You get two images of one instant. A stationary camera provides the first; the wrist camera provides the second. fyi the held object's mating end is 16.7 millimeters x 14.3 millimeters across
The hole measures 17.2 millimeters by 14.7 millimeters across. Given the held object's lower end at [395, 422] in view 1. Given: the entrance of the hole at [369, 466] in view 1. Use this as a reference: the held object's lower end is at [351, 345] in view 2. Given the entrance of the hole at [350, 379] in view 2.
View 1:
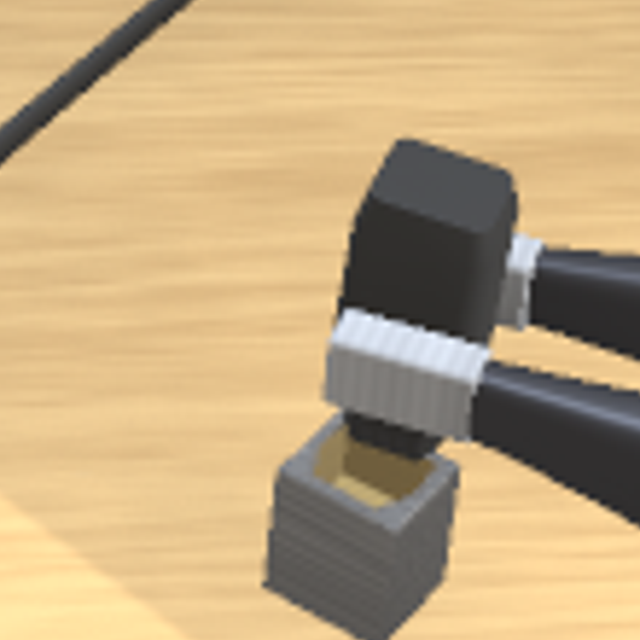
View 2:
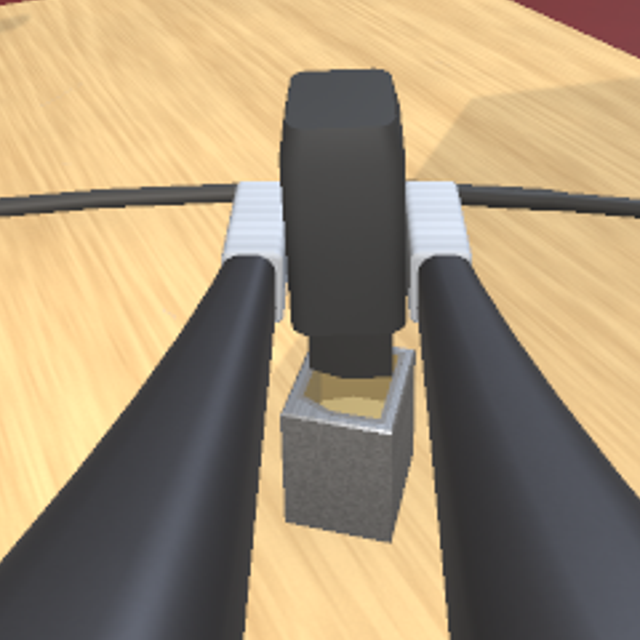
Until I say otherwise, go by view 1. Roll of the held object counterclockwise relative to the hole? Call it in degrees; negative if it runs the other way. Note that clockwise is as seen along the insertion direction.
14

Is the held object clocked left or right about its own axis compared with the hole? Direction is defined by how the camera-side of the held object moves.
Right

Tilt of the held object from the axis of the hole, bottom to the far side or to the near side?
Far side

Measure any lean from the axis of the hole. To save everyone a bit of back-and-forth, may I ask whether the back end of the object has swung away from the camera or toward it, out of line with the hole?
Toward
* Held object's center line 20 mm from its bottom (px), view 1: [414, 329]
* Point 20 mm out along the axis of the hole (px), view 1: [382, 371]
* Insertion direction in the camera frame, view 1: [-0.07, 0.85, 0.52]
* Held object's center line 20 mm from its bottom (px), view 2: [347, 252]
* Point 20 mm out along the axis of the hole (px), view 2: [349, 289]
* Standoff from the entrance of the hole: 10.4 mm
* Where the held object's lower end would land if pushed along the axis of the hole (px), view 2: [351, 392]
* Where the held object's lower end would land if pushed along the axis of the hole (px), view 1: [388, 471]
